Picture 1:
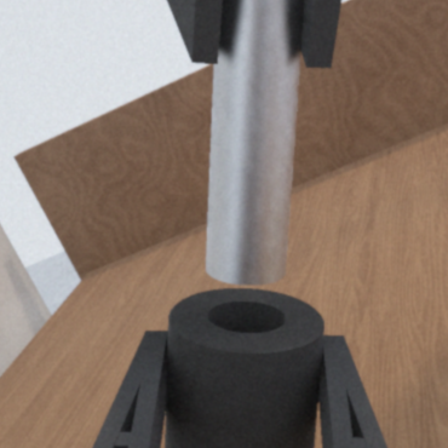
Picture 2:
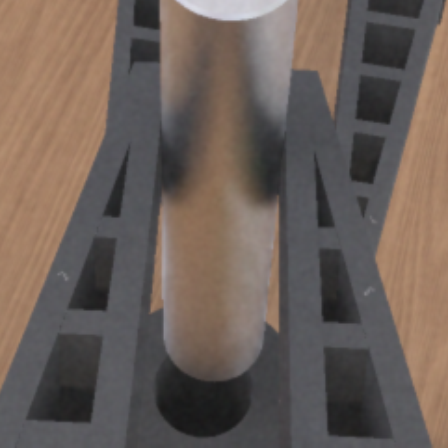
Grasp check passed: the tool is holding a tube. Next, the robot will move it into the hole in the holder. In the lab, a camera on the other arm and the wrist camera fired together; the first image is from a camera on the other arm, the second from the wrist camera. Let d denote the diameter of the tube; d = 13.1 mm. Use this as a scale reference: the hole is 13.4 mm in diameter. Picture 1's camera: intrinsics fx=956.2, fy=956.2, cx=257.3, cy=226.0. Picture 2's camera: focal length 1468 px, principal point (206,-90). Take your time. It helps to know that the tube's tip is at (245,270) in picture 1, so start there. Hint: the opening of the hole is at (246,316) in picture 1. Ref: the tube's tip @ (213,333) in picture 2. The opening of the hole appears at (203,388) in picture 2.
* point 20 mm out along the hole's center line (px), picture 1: (253,204)
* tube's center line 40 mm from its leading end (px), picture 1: (259,21)
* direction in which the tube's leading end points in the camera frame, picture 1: [-0.06, 0.95, 0.31]
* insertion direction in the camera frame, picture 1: [-0.06, 0.95, 0.31]
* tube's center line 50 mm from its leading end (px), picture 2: (223,118)
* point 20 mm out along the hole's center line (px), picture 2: (205,320)
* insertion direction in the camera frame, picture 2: [-0.02, 0.67, 0.74]
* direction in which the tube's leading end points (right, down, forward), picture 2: [-0.02, 0.67, 0.74]
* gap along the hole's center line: 0.0097 m
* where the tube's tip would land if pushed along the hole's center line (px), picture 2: (212,365)
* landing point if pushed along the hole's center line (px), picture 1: (242,324)
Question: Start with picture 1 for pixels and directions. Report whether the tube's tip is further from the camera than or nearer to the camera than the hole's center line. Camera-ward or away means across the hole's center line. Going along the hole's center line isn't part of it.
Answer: nearer
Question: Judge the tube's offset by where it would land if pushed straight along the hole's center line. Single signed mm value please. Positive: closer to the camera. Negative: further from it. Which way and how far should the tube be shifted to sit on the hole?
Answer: -3.4
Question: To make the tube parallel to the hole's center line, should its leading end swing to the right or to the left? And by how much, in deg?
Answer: 0.0°
